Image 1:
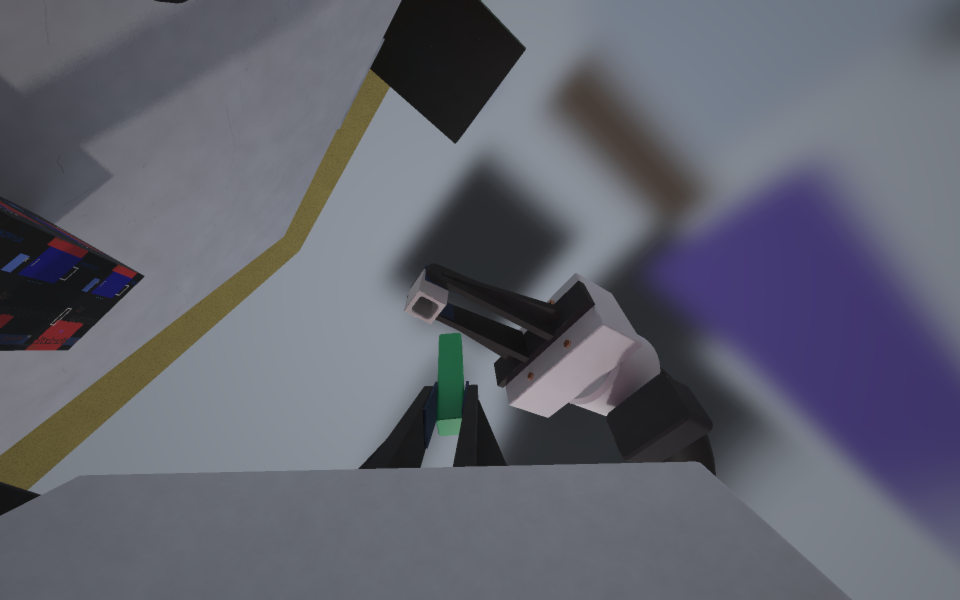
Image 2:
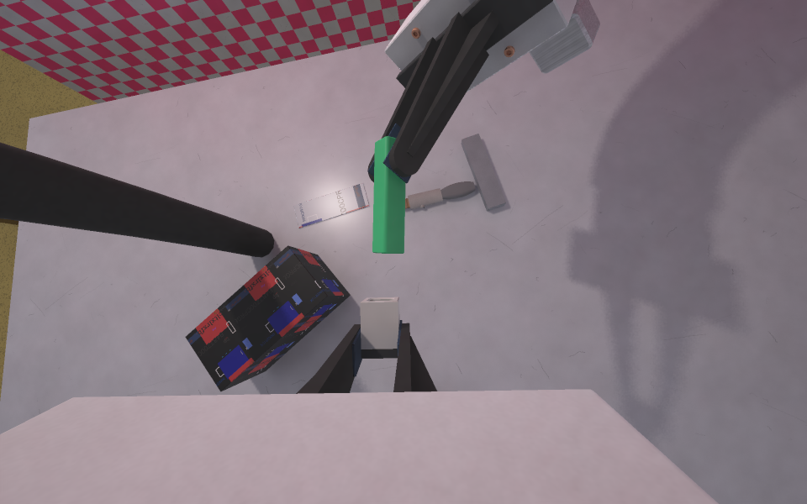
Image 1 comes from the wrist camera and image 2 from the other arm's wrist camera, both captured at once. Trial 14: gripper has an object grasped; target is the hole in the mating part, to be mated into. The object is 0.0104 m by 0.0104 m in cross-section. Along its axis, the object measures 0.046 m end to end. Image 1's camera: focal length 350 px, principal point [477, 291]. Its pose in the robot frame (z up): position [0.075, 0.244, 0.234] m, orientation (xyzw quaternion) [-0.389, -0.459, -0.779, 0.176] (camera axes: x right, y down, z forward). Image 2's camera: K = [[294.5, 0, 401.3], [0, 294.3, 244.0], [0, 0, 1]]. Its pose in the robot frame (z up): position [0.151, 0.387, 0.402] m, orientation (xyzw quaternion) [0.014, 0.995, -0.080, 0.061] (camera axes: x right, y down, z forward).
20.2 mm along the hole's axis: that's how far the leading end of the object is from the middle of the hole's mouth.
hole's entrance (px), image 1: [424, 308]
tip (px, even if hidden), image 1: [450, 341]
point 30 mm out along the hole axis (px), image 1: [415, 349]
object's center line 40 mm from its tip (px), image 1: [451, 413]
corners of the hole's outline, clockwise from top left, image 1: [420, 295], [439, 305], [428, 319], [410, 310]
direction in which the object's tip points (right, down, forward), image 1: [-0.07, -0.56, 0.83]
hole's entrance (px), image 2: [380, 299]
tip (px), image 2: [388, 253]
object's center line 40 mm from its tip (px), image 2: [390, 156]
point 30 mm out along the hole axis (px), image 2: [379, 233]
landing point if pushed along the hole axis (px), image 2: [389, 302]
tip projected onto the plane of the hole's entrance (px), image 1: [453, 314]
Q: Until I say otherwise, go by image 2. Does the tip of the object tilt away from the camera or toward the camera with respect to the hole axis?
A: away
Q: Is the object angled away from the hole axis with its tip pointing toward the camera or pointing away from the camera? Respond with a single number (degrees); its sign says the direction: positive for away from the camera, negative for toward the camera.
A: 4.1
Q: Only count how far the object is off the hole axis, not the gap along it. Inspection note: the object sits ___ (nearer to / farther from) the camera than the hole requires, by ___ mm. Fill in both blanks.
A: Nearer to, 14.7 mm
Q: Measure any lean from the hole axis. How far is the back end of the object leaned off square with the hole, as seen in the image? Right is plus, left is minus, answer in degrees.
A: 2.7°
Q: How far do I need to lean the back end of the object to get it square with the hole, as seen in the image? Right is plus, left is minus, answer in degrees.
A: -2.7°
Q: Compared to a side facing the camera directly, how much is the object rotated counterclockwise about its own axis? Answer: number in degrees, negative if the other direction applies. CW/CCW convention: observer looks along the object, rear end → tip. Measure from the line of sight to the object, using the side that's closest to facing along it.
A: 32.2
